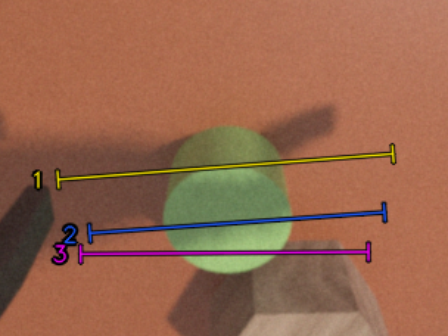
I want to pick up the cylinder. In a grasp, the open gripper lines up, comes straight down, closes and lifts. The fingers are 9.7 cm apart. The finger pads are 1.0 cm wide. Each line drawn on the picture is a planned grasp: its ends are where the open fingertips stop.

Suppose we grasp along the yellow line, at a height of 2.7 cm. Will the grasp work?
No
